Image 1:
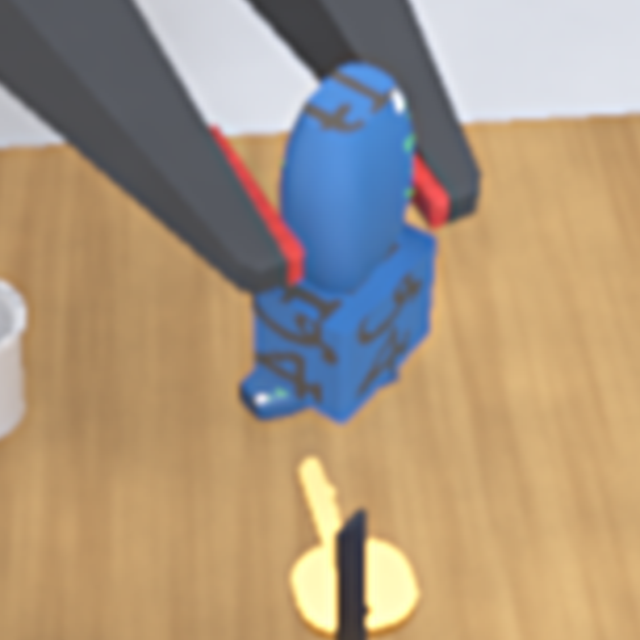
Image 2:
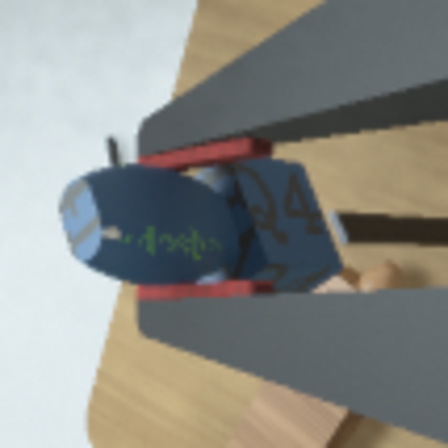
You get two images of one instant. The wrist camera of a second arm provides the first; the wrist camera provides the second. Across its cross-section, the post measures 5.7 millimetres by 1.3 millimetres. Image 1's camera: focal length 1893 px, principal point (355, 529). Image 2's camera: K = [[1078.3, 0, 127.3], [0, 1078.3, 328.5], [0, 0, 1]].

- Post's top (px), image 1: (350, 523)
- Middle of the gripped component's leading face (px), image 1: (342, 353)
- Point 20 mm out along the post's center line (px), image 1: (348, 391)
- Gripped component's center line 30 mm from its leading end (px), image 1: (347, 146)
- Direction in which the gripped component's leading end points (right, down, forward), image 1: [-0.02, 0.58, 0.81]
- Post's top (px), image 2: (337, 227)
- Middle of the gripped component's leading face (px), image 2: (292, 236)
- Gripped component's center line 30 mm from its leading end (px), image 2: (120, 223)
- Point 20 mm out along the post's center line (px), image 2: (262, 224)
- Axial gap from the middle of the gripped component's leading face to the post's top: 20.4 mm
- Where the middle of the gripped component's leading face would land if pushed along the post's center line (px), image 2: (369, 239)
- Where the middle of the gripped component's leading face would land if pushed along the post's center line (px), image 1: (344, 488)

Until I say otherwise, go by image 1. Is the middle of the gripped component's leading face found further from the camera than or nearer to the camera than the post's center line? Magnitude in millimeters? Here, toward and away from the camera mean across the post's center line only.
Further, 5.7 mm

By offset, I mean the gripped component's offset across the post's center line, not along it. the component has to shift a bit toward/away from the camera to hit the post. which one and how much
toward, 5.7 mm

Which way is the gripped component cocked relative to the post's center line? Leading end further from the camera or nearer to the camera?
Further

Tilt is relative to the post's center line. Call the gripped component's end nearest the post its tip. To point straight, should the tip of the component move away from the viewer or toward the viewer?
toward

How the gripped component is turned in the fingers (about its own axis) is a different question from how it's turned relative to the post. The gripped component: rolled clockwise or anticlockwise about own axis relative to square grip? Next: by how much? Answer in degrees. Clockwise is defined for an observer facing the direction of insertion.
Anticlockwise, 26 degrees

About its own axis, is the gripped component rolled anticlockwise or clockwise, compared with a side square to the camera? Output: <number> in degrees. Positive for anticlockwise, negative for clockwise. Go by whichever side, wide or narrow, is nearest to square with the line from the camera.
-35

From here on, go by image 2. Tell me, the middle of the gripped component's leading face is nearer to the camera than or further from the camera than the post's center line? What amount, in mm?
Nearer, 5.5 mm

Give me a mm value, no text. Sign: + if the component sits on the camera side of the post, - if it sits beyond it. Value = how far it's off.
5.5
